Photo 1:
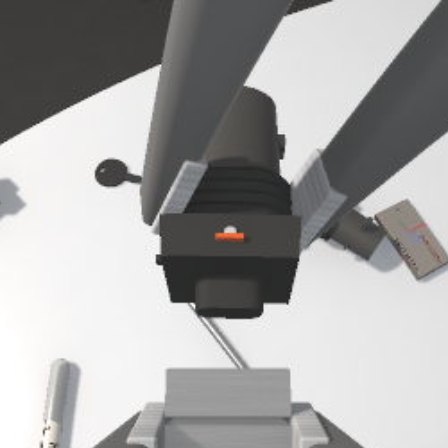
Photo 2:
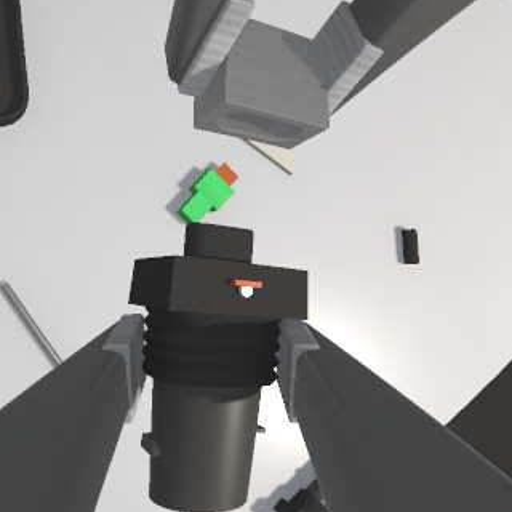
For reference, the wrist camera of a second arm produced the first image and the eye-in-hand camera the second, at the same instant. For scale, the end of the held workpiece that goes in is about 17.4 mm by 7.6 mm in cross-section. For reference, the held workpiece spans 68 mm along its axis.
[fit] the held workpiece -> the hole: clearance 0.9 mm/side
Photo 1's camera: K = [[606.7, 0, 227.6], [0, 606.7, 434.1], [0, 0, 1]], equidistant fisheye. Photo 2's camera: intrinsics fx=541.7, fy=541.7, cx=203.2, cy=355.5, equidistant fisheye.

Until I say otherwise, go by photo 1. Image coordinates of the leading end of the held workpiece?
x=229, y=313
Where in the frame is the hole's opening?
x=228, y=373
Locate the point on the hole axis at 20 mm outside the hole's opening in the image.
x=229, y=284
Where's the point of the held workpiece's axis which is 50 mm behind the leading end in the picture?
x=232, y=154
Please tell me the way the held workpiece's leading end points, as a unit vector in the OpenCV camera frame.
[-0.02, 0.98, -0.18]
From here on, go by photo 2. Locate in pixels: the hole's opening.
x=261, y=128
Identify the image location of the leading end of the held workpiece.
x=220, y=227
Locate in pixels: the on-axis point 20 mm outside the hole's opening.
x=261, y=215
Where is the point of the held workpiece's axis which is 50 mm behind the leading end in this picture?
x=204, y=430
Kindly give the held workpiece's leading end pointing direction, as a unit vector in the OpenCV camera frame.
[0.08, -0.99, -0.12]
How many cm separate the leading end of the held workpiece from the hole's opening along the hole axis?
1.86 cm
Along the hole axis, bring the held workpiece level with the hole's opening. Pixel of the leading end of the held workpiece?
x=221, y=155
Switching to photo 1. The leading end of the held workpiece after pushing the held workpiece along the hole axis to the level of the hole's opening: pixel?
x=228, y=386
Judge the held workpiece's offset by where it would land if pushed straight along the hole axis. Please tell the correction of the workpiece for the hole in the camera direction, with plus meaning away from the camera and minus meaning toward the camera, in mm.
-19.7 mm
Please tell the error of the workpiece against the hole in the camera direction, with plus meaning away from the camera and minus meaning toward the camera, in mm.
+19.7 mm
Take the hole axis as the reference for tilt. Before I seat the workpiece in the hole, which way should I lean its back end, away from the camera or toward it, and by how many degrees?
Toward the camera, by 7 degrees.
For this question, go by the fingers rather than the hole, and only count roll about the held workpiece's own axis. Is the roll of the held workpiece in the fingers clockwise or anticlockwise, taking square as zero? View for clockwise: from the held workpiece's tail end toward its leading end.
Clockwise
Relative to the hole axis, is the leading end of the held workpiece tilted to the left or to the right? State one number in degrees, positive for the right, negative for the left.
-1
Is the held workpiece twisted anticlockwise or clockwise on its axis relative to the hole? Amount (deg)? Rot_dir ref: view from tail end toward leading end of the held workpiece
Anticlockwise, 1°
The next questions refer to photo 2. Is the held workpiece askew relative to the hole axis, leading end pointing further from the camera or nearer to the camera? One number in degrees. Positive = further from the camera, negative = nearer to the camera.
-6
